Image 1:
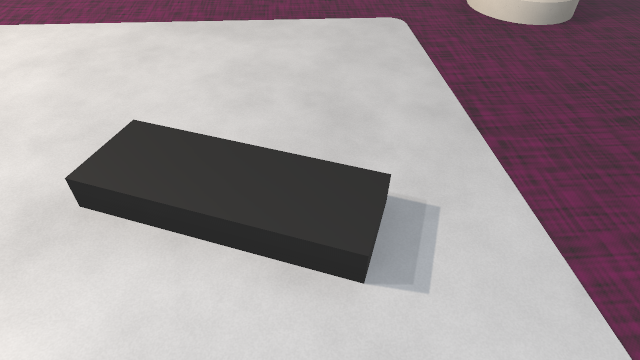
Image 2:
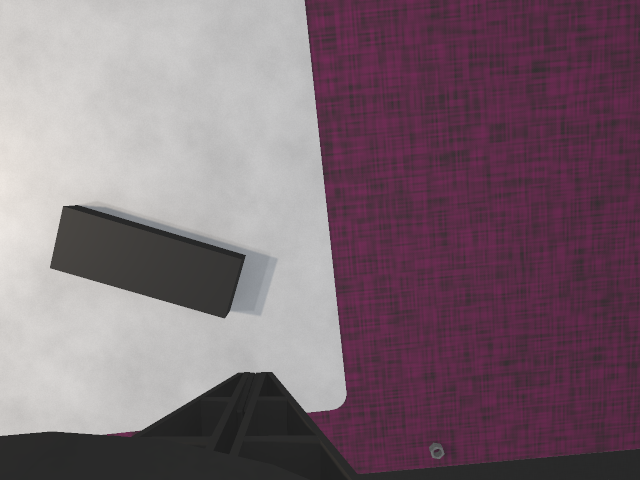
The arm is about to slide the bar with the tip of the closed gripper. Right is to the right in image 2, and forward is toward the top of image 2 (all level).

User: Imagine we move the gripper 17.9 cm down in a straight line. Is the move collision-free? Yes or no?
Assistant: No
